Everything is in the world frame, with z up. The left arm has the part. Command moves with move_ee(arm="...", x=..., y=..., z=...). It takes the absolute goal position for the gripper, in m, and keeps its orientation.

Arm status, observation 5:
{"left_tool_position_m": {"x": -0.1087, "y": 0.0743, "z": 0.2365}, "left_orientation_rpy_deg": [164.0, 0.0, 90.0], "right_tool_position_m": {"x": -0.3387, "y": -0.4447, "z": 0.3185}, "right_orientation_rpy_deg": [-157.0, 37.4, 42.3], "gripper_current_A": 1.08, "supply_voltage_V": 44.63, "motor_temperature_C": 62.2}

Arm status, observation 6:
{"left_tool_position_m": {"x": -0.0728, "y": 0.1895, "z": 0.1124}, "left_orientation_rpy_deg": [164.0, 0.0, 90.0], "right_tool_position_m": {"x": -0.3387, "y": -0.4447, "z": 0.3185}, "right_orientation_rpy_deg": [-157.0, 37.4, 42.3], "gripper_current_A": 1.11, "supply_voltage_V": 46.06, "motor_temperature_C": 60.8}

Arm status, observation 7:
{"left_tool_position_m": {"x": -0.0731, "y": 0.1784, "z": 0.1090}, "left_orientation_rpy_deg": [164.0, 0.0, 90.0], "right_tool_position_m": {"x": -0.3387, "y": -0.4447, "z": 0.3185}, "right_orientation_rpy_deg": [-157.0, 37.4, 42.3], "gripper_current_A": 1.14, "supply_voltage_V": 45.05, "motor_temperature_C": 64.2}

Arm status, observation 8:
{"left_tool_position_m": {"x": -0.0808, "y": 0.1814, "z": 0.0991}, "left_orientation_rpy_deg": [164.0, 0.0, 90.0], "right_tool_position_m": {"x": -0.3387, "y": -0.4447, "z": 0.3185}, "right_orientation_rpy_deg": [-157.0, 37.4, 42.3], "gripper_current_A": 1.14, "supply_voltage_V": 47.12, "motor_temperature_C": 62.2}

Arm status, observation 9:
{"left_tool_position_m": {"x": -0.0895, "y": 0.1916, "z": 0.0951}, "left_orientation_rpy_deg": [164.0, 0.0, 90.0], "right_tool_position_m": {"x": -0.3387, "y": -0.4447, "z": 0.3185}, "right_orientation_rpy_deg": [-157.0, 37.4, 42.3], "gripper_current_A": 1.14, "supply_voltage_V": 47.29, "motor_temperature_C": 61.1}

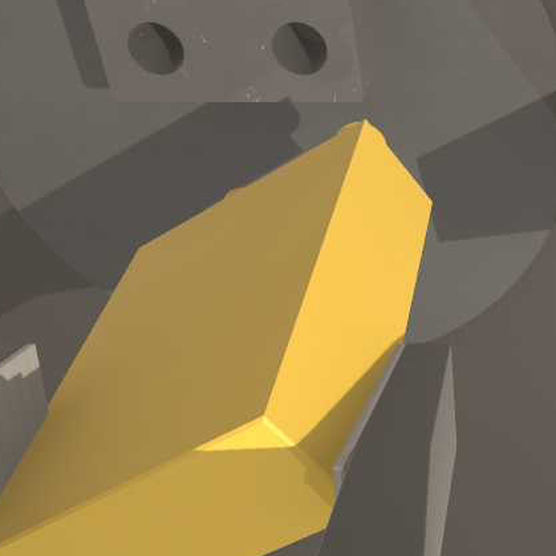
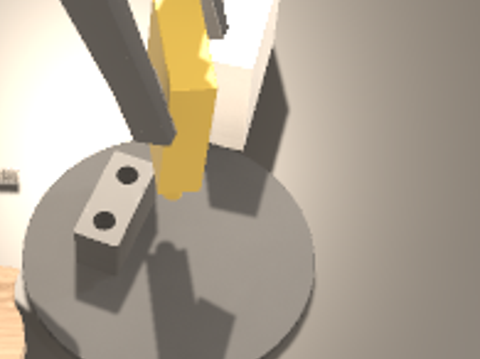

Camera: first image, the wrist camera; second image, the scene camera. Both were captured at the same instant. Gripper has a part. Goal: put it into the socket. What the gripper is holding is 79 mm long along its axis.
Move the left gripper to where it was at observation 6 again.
move_ee(arm="left", x=-0.0728, y=0.1895, z=0.1124)
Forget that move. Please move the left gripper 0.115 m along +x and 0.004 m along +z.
move_ee(arm="left", x=0.0255, y=0.1916, z=0.0991)
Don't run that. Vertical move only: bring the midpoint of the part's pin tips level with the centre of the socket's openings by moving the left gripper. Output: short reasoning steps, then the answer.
Now at {"x": -0.0895, "y": 0.1916, "z": 0.0951}
Move by {"x": 0.0000, "y": 0.0000, "z": -0.0131}
x: -0.0895 + 0.0000 = -0.0895
y: 0.1916 + 0.0000 = 0.1916
z: 0.0951 - 0.0131 = 0.0820
So: move_ee(arm="left", x=-0.0895, y=0.1916, z=0.0820)
